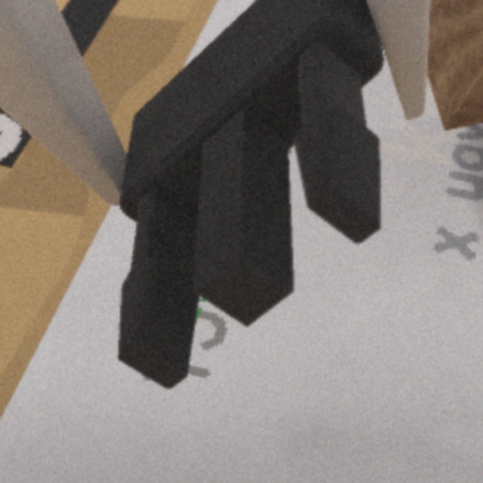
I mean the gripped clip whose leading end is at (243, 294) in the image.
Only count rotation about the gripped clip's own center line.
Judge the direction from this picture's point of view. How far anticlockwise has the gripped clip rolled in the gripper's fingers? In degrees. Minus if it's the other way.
+27
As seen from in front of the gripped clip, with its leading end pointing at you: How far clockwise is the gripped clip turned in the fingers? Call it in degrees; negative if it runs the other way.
-27
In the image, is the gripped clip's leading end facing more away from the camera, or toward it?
Toward
